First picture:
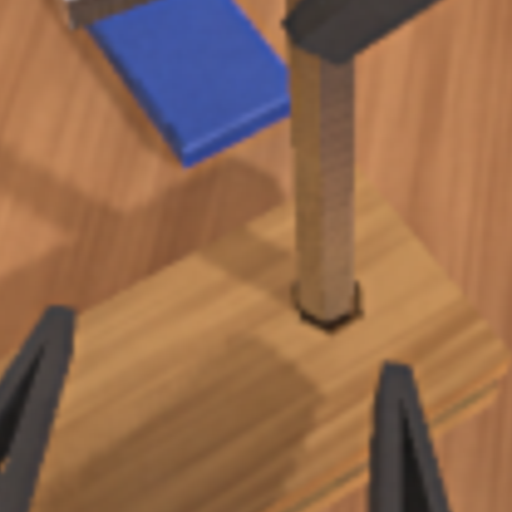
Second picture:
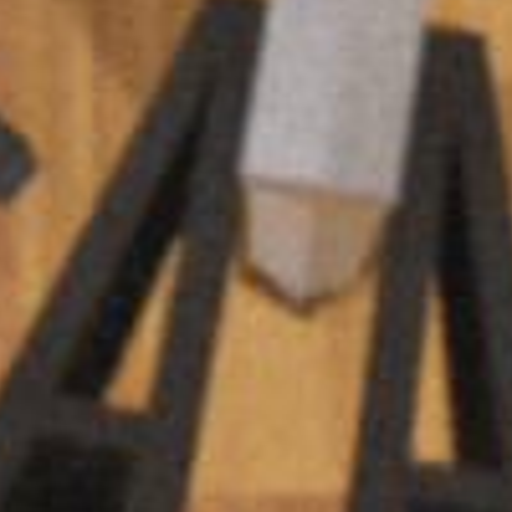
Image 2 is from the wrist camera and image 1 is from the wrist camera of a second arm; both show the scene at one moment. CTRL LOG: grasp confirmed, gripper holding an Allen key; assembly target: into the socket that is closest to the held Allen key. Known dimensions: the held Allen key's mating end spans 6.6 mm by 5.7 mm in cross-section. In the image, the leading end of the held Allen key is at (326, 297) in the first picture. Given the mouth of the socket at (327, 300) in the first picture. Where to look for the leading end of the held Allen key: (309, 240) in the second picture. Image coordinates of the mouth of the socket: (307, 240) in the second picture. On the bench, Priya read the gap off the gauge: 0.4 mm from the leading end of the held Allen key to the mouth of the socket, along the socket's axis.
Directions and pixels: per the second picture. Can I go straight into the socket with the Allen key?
Not yet. Swing the Allen key's tail end 4° left and 3° down in the image, pivoting on its tip. Roll it 10° counterclockwise, as seen from its tail end. Then push it straight in.
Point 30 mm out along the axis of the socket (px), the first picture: (351, 150)
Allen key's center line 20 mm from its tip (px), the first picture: (325, 196)
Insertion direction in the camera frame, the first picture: [0.00, 0.56, 0.83]
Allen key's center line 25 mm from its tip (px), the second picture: (316, 196)
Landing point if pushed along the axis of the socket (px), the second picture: (310, 241)
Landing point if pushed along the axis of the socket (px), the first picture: (326, 299)

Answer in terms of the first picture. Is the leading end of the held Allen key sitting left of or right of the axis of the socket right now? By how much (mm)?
0.1 mm left
